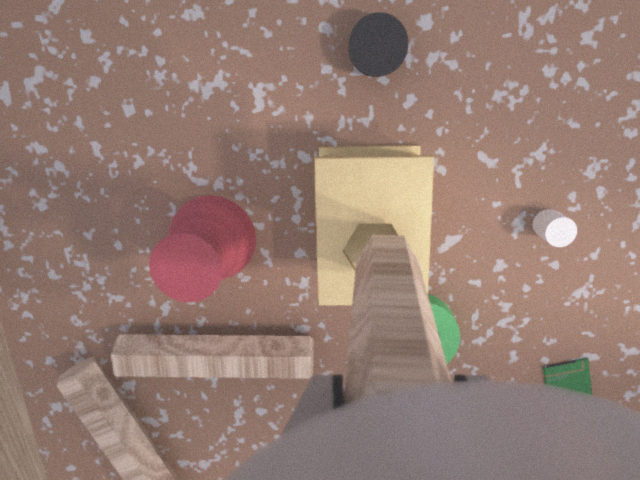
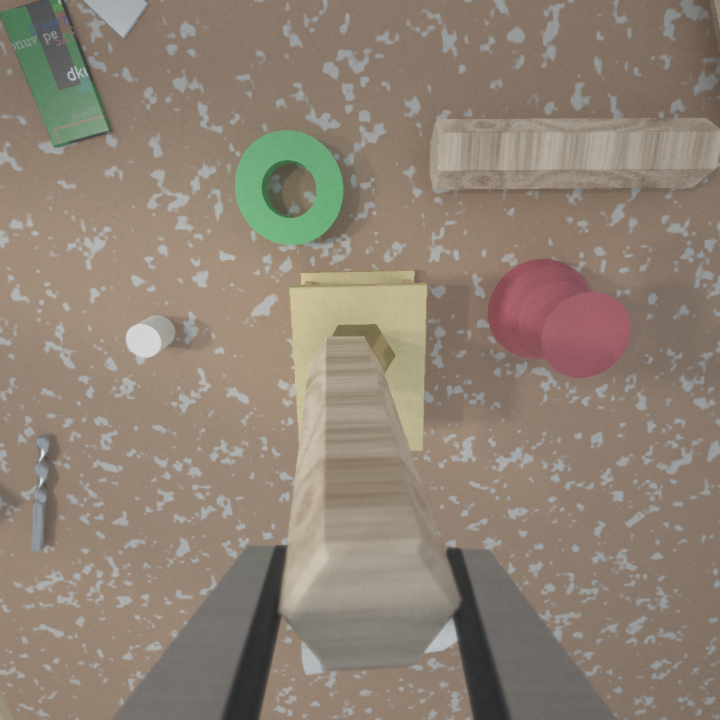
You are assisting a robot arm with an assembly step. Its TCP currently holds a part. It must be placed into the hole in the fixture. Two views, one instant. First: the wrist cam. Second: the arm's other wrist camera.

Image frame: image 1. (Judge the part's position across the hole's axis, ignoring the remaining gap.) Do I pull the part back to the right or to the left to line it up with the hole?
left
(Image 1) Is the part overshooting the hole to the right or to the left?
right
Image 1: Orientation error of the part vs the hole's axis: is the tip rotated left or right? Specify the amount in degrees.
Right, 3°
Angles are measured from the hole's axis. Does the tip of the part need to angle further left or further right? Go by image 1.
Further left
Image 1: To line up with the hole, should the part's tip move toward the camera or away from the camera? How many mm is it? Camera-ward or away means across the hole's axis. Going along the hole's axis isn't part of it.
Toward, 1.1 mm
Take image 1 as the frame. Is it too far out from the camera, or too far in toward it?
Too far out from the camera, 1.1 mm.
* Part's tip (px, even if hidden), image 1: (387, 259)
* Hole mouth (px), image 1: (374, 250)
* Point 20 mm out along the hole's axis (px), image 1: (377, 266)
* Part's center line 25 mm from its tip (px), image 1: (389, 282)
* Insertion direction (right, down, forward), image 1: [0.03, -0.29, 0.95]
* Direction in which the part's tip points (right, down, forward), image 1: [0.09, -0.30, 0.95]
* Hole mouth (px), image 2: (357, 356)
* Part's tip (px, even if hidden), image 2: (345, 366)
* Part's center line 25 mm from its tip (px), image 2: (348, 392)
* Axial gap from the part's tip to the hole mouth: 11.7 mm
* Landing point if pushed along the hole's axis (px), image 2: (345, 356)
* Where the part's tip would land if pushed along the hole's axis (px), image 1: (385, 250)
